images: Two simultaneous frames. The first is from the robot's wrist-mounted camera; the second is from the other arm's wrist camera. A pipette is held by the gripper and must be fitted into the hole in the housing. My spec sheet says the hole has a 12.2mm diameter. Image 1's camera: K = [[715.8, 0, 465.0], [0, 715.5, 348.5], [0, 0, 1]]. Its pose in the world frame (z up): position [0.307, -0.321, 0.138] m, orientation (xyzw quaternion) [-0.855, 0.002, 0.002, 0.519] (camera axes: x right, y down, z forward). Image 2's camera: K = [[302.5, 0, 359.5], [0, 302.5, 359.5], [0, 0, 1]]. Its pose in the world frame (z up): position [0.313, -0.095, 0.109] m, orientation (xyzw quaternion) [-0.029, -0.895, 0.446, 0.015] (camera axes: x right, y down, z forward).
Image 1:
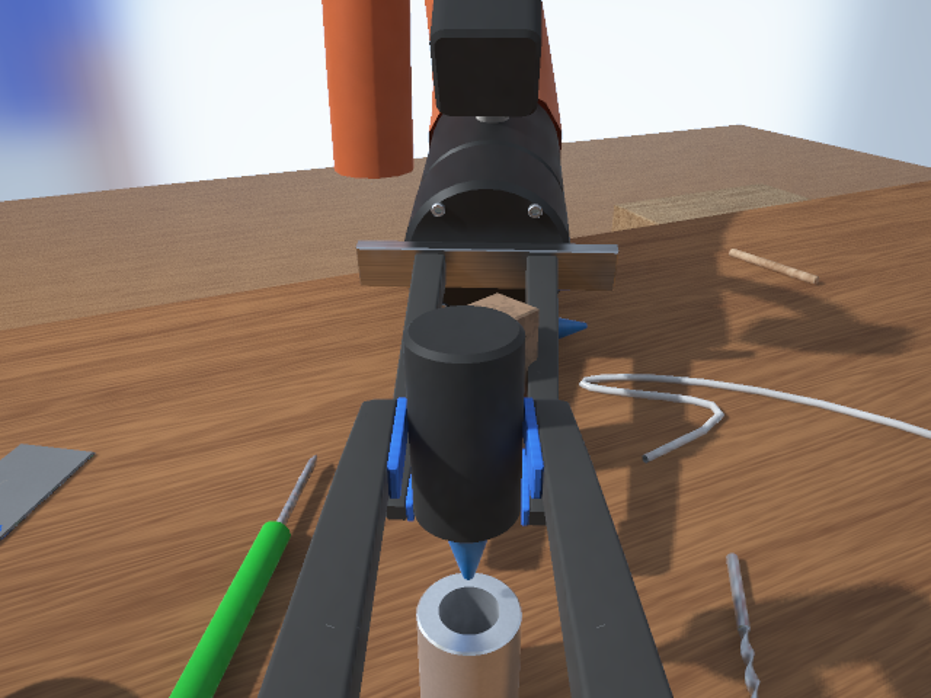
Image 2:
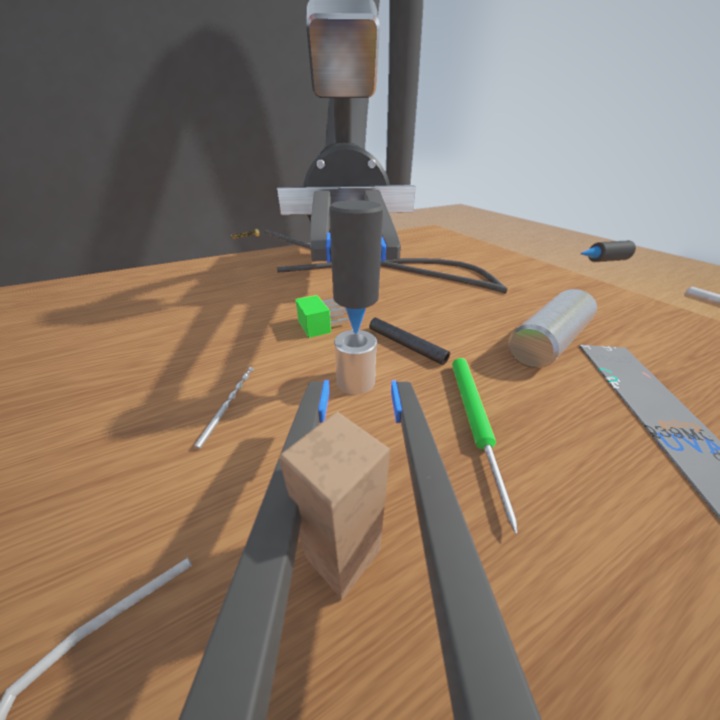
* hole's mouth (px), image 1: x=469, y=610
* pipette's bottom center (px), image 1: x=468, y=575
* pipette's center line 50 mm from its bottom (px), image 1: x=464, y=352
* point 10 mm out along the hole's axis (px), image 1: x=469, y=572
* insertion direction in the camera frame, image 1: [0.01, 0.89, 0.46]
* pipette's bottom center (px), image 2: x=355, y=332
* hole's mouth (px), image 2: x=355, y=340
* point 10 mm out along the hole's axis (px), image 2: x=355, y=322
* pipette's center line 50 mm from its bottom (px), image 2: x=356, y=217
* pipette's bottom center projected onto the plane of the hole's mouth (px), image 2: x=355, y=343
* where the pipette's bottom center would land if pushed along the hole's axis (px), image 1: x=468, y=599
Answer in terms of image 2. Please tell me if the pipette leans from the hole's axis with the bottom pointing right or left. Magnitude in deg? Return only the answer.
left, 0.6°
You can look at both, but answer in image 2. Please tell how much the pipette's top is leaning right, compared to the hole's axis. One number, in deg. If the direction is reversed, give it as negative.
0.6
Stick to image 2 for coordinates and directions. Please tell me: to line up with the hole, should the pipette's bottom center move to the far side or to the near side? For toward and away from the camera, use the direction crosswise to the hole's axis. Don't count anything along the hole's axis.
far side
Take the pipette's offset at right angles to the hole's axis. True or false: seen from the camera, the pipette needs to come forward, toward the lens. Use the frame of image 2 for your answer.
False
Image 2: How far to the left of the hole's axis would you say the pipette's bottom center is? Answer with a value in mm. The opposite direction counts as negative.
-0.2
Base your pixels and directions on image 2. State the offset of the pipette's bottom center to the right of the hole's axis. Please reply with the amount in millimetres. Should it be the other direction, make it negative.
0.2
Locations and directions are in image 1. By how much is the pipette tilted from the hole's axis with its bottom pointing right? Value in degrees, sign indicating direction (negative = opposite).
0.6
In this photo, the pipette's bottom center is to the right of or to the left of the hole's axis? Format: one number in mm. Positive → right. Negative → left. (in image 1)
-0.1
